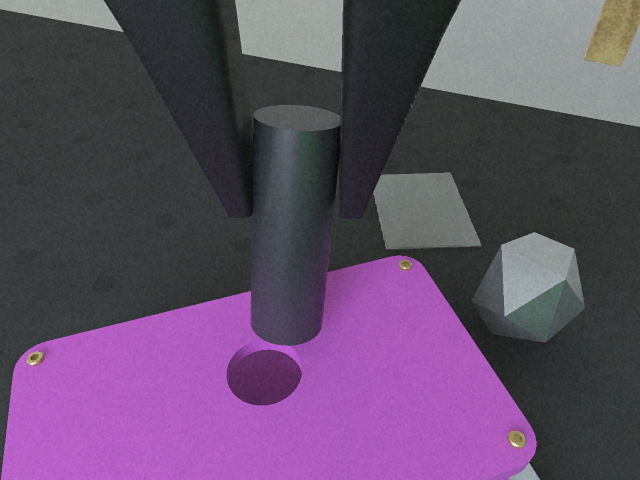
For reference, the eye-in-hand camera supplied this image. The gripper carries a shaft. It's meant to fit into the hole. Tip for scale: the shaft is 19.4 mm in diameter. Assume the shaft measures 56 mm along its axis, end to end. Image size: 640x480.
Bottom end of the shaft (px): (286, 321)
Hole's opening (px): (264, 370)
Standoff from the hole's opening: 6.7 mm
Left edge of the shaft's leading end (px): (250, 322)
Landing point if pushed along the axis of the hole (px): (287, 336)
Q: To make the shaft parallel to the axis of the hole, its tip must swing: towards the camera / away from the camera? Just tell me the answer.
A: Away
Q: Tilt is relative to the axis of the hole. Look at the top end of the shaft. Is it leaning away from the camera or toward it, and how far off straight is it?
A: Away from the camera, 13.3 degrees
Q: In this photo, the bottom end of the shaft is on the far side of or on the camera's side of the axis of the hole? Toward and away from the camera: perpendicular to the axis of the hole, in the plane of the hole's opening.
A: Far side
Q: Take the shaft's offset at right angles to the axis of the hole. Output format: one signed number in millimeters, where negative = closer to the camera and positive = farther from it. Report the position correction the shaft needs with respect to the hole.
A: -10.1
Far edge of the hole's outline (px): (262, 339)
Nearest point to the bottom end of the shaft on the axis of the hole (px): (262, 356)
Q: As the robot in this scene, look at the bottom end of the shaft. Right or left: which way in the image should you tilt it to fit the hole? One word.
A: right
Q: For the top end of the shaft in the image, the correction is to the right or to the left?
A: left
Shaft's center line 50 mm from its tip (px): (297, 143)
